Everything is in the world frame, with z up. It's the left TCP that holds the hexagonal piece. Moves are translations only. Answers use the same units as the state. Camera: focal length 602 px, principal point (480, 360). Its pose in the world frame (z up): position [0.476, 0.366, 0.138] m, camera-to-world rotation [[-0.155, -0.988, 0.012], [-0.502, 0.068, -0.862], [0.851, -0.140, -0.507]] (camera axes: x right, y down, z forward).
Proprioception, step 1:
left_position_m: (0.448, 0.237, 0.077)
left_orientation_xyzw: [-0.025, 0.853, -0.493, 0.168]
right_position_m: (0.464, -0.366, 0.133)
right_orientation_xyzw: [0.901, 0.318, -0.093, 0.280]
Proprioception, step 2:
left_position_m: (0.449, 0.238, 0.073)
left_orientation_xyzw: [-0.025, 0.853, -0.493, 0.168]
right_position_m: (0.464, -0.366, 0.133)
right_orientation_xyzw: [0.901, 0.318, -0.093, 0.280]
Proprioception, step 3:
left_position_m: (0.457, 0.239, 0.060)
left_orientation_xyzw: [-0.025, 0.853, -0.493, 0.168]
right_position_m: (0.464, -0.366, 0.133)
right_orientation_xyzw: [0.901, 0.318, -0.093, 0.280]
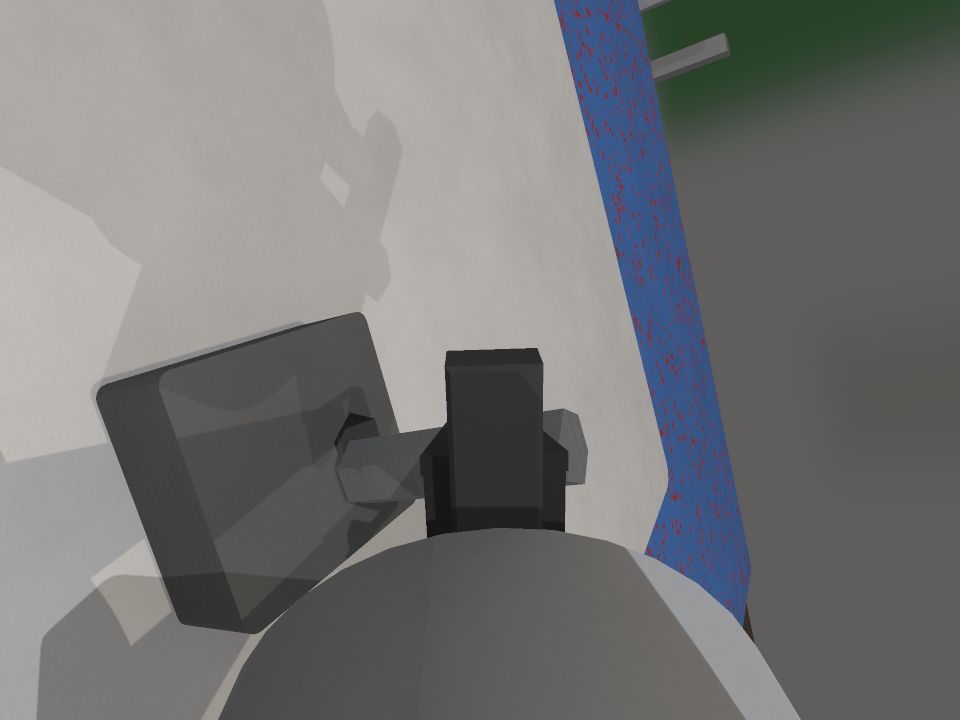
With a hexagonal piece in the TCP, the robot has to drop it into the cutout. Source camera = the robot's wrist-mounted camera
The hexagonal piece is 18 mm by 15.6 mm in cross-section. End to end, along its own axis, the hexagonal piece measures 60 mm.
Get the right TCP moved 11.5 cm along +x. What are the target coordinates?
(0.579, -0.366, 0.133)

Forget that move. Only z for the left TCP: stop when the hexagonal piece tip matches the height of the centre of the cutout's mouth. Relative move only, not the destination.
(0.000, 0.000, -0.001)
